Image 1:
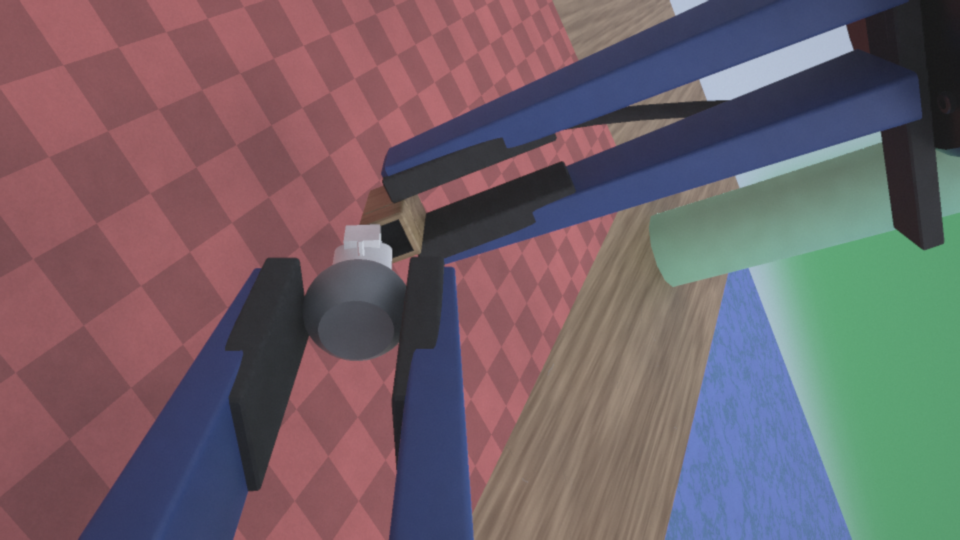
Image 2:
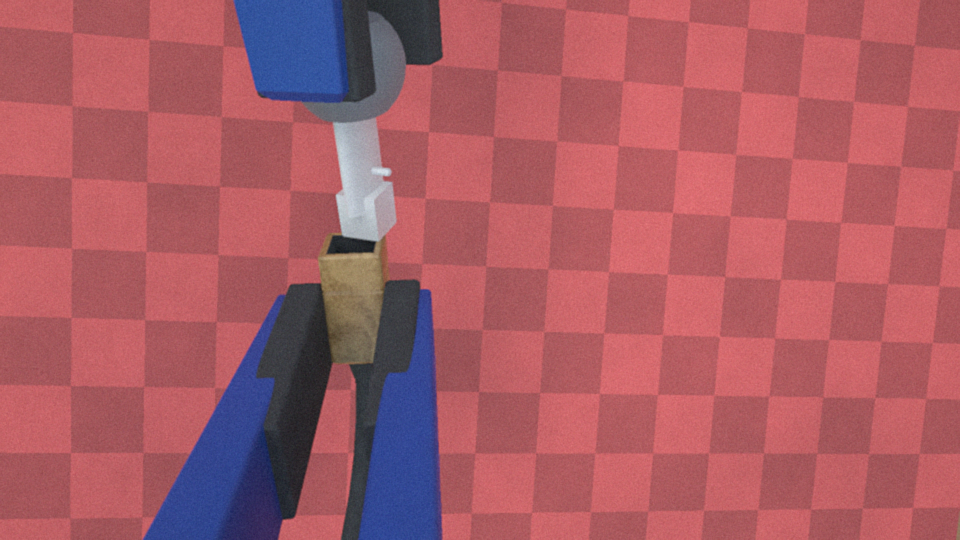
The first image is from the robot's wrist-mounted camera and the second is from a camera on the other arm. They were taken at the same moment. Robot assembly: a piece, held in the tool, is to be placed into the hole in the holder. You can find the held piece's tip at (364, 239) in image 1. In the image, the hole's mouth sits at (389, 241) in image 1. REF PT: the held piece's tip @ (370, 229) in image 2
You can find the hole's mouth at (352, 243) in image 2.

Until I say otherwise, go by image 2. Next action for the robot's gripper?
Swing the piece's tail end 5 degrees away from the viewer, pivoting on its tip. Twist it 22 degrees anticlockwise, as seen from its tail end. Move the piece 0.0036 m to the left and 0.0046 m toward the viewer. Then push it straight in.
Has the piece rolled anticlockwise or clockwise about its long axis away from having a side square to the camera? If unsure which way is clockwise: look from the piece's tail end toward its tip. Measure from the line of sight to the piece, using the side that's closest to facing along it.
Clockwise
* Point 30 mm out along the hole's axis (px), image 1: (375, 307)
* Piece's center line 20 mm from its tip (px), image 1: (360, 279)
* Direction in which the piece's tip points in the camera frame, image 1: [-0.10, -0.46, 0.88]
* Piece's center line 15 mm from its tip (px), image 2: (360, 159)
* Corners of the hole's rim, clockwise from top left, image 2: (333, 235), (377, 233), (373, 252), (326, 254)
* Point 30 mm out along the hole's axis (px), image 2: (335, 85)
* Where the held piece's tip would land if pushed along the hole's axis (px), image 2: (370, 232)
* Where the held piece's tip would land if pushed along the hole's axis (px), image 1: (364, 238)
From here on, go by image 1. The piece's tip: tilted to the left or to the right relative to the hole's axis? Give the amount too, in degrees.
Left, 5 degrees
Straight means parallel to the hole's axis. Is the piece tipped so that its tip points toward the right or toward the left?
Its tip points toward the left.
